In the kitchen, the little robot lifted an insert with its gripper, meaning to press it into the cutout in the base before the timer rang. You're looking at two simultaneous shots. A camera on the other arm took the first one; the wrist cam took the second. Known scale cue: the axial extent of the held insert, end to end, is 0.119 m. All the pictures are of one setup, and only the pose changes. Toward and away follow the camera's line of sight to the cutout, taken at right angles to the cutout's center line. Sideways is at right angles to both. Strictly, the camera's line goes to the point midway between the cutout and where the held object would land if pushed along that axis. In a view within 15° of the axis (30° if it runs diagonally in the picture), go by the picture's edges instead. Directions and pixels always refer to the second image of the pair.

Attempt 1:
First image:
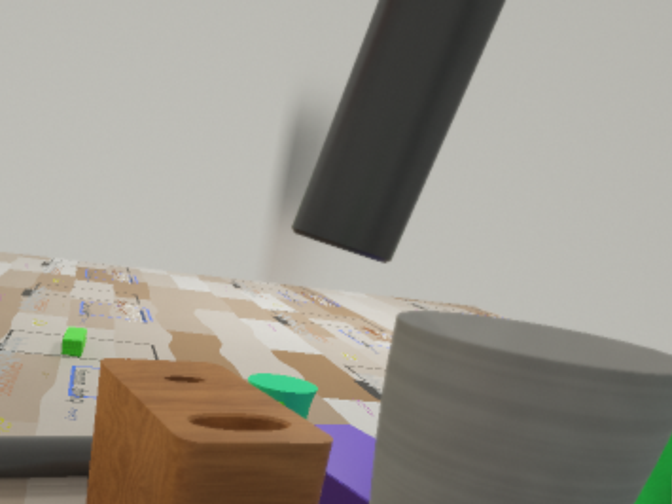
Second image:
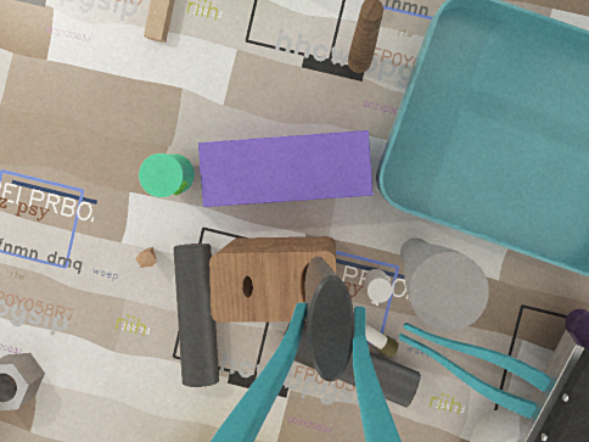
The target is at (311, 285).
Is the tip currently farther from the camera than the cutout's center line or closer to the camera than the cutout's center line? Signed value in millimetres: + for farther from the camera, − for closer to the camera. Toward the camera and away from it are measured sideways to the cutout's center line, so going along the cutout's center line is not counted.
-18.5

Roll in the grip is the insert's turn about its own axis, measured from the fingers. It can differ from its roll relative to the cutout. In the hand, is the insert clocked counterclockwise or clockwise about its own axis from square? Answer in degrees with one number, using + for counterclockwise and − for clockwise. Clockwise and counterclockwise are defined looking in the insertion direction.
+1

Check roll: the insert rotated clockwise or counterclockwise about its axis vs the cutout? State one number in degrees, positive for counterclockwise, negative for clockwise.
-3
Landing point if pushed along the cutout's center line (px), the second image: (320, 261)
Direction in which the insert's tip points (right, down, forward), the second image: [-0.05, 0.15, 0.99]
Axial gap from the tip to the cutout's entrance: 52.9 mm

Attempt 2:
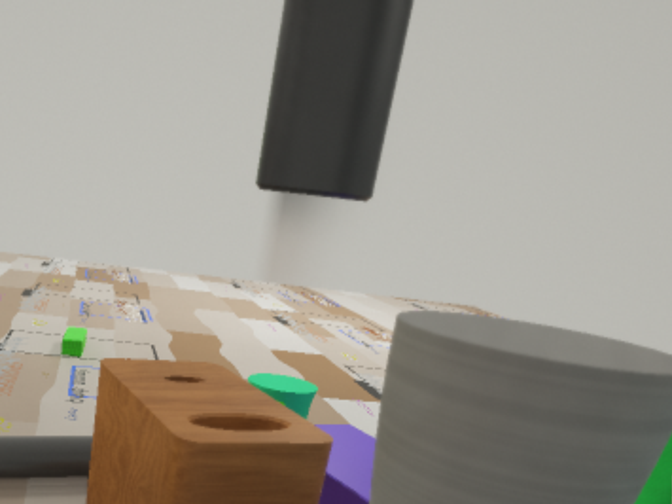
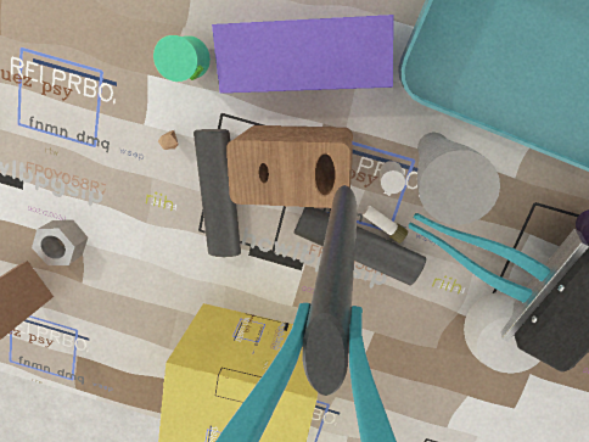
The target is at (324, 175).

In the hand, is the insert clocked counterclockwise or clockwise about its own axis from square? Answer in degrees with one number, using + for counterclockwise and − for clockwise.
0

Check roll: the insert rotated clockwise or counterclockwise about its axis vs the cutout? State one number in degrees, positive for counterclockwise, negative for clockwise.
0
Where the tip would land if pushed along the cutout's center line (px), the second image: (349, 176)
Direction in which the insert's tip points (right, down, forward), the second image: [0.10, -0.30, 0.95]
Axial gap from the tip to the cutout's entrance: 65.1 mm

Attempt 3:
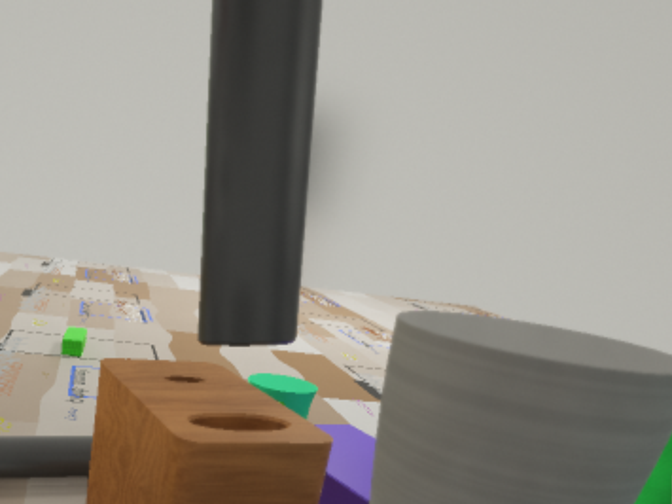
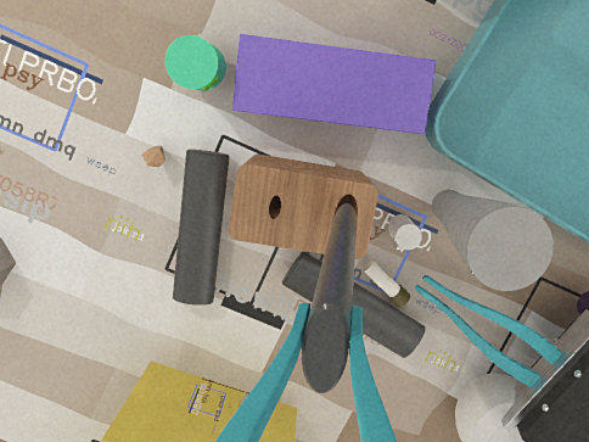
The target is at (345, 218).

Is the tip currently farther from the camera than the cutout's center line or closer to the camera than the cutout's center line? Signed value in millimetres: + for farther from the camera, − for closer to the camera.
-0.9

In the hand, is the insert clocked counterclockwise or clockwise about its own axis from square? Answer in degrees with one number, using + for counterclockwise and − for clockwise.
-6

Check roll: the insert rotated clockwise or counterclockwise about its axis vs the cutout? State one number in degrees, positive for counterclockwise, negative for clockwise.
+3
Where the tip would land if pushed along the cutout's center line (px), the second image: (341, 218)
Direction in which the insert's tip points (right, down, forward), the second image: [0.10, -0.18, 0.98]
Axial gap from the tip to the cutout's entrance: 23.1 mm

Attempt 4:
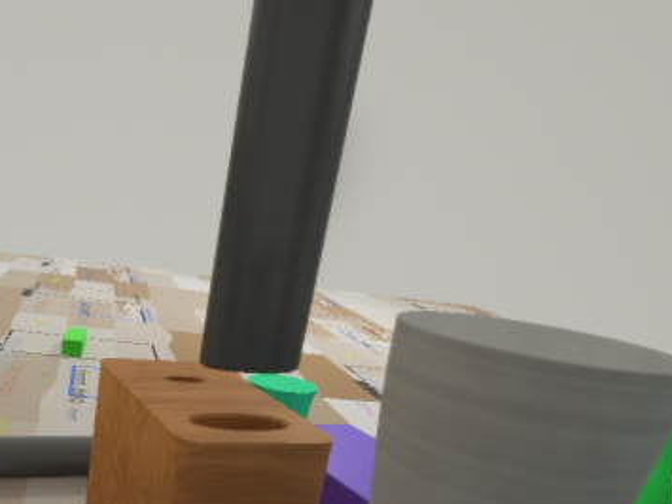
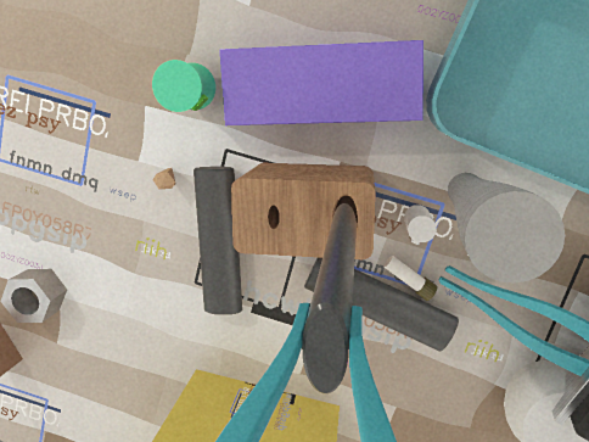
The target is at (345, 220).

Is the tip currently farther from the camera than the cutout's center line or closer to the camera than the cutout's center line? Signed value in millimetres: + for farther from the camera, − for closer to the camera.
0.0

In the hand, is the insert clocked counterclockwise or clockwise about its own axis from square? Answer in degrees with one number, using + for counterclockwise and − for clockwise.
0

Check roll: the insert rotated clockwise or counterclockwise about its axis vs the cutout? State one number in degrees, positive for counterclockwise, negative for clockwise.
0
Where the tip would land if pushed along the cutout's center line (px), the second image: (345, 220)
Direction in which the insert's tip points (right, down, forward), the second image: [0.10, -0.18, 0.98]
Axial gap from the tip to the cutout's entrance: 16.6 mm

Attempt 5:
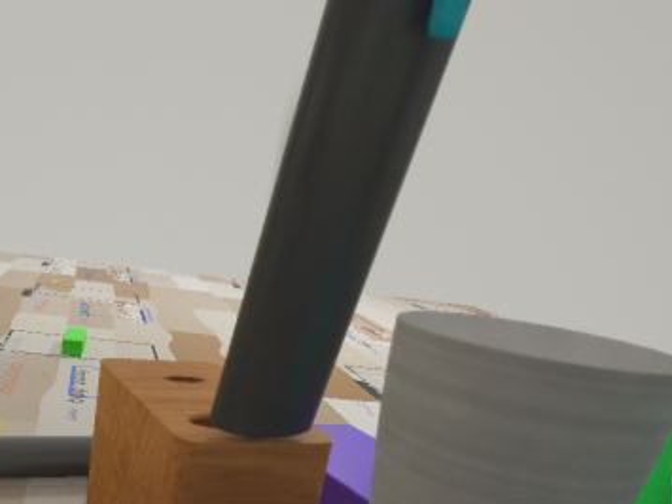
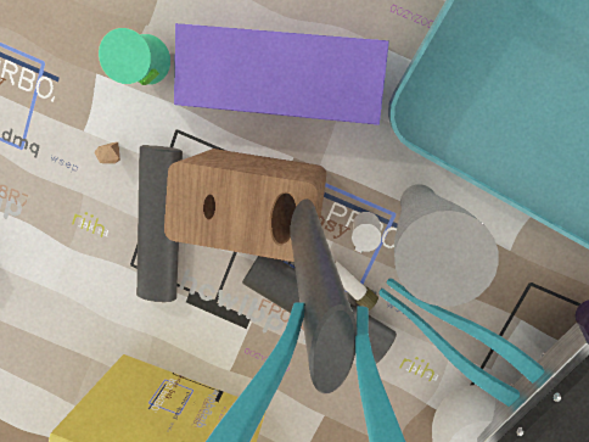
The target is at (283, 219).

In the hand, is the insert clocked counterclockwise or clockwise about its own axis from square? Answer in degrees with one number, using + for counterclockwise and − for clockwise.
-8

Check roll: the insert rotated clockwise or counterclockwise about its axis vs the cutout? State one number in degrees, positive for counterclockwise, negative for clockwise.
-1
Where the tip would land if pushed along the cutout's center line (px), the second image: (303, 222)
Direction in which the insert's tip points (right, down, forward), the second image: [-0.13, -0.21, 0.97]
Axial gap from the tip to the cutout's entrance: 2.9 mm

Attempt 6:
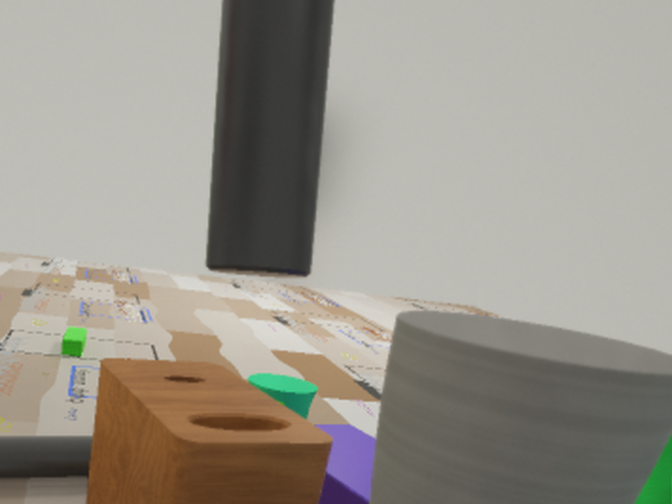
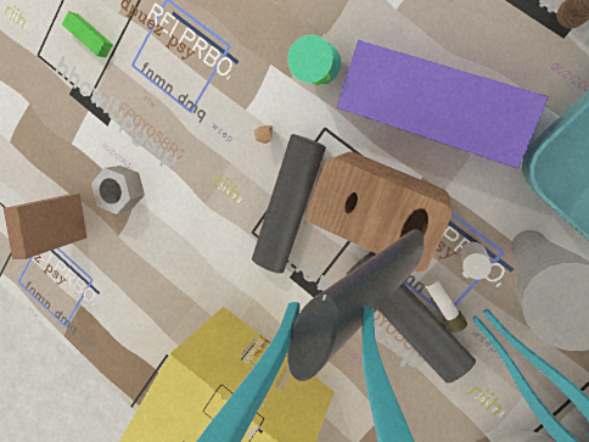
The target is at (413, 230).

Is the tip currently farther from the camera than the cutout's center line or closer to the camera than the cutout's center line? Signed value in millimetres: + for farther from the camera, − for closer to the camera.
+2.2

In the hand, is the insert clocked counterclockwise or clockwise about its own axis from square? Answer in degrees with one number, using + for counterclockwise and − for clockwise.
-21

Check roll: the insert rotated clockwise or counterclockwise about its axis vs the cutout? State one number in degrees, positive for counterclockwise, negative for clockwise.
0
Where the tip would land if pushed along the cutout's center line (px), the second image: (412, 233)
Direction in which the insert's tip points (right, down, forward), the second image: [0.44, -0.05, 0.90]
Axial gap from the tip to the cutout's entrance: 43.4 mm
